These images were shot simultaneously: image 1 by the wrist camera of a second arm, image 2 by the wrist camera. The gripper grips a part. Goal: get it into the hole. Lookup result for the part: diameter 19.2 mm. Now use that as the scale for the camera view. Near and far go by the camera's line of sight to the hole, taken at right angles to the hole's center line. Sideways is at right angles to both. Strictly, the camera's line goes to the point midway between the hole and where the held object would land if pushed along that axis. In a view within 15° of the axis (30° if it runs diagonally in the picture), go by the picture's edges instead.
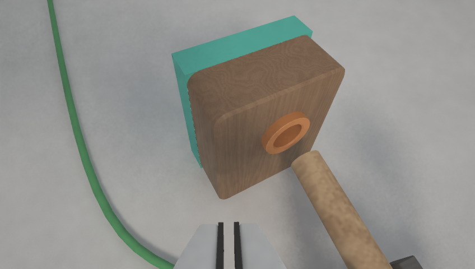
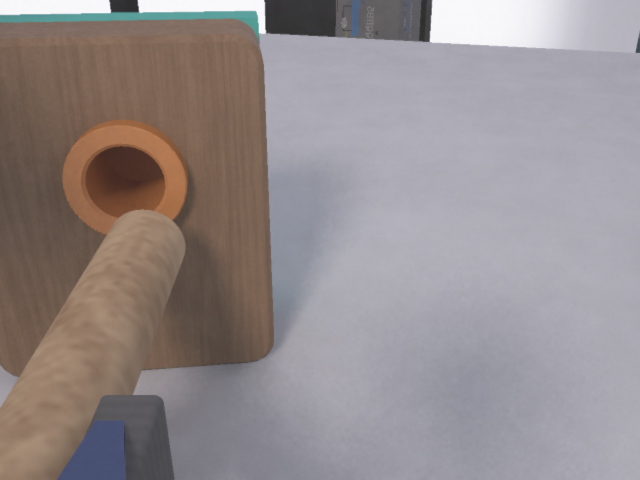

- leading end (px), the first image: (304, 159)
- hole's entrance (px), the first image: (288, 137)
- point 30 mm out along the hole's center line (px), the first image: (320, 177)
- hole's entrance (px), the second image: (125, 184)
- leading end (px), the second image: (147, 244)
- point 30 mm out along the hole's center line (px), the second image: (106, 231)
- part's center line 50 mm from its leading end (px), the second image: (85, 371)
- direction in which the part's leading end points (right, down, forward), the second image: [0.00, -0.47, 0.88]
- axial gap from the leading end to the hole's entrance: 13 mm
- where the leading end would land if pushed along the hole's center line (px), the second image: (152, 223)
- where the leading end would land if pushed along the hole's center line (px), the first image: (292, 143)
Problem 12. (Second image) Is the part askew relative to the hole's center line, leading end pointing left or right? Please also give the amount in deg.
right, 5 deg
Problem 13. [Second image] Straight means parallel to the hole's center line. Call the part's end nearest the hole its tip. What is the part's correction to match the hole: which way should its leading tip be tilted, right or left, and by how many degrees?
Left, 5 degrees
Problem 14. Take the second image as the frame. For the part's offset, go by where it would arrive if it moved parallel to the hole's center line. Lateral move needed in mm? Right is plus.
-10 mm
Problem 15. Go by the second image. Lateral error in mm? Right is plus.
10 mm
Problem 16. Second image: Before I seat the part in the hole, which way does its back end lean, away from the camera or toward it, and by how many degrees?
Away from the camera, by 5 degrees.
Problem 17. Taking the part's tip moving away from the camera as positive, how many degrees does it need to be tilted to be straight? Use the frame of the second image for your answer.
5°
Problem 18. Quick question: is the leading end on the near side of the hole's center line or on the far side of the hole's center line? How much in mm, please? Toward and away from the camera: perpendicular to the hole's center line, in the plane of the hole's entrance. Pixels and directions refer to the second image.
far side, 8 mm
